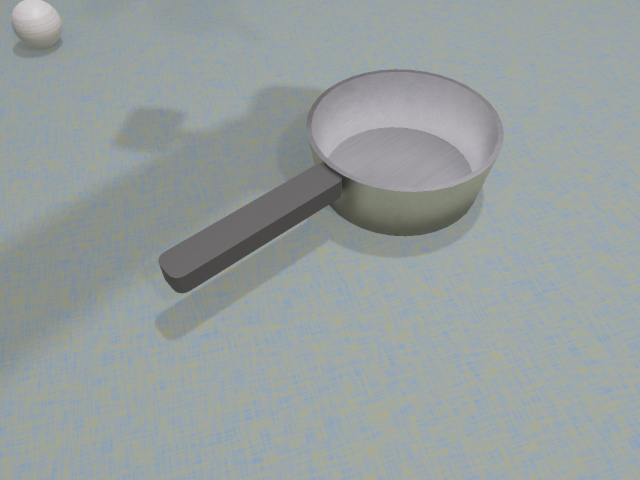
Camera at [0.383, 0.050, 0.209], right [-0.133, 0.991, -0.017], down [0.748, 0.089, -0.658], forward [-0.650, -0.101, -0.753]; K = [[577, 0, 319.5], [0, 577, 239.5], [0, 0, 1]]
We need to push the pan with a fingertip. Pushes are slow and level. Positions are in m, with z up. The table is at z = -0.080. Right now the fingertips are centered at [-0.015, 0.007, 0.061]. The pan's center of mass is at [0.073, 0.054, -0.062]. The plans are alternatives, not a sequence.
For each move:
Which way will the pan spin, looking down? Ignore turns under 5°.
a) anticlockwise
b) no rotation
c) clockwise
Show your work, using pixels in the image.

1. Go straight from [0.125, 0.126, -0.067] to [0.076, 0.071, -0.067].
Center of mass: [390, 164]
Path: [498, 232] to [413, 173]
Looking along the push, its line passes 0.009 m right of the center of mass.
Pushing on the right turns it counterclockwise.
Answer: a

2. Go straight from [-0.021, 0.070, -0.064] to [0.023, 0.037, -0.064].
Center of mass: [390, 164]
Path: [416, 90] to [372, 121]
Looking along the push, its line passes 0.043 m right of the center of mass.
Pushing on the right turns it counterclockwise.
Answer: a

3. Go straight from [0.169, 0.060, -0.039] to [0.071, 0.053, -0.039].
Center of mass: [390, 164]
Path: [394, 247] to [392, 136]
The line of the push goes through the center of mass.
That leaves almost no lever to turn it.
Answer: b

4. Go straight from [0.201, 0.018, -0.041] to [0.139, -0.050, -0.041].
Center of mass: [390, 164]
Path: [313, 286] to [218, 196]
Looking along the push, its line passes 0.119 m left of the center of mass.
Pushing on the left turns it clockwise.
Answer: c

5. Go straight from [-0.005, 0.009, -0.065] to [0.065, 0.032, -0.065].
Center of mass: [390, 164]
Path: [339, 98] to [360, 157]
Looking along the push, its line passes 0.018 m right of the center of mass.
Pushing on the right turns it counterclockwise.
Answer: a
